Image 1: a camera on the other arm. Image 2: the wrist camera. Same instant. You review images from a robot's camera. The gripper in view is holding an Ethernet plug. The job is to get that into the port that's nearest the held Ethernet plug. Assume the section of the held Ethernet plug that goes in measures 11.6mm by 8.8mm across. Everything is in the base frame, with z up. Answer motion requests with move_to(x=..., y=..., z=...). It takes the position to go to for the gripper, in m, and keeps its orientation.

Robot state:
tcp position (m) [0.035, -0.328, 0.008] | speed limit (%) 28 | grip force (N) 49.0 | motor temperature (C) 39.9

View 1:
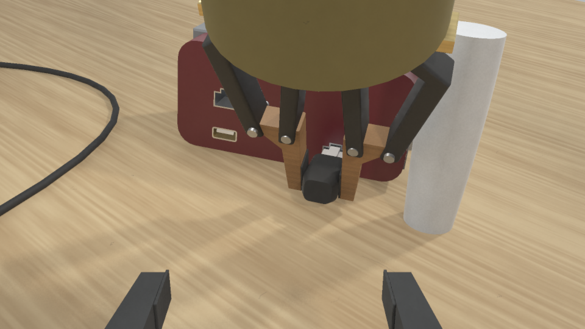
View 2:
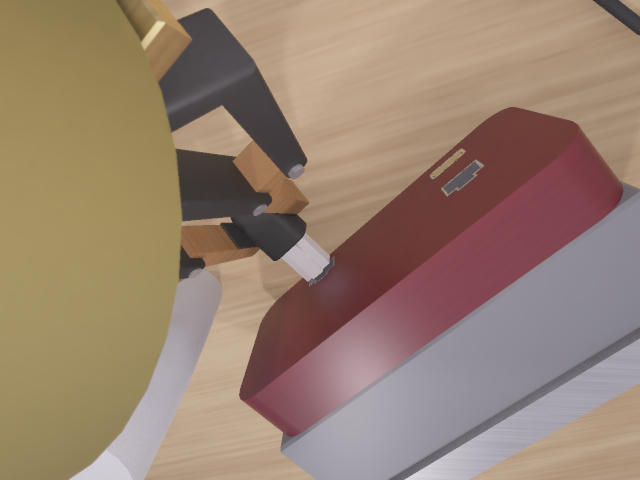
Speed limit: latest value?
28%

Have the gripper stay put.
move_to(x=0.035, y=-0.328, z=0.008)
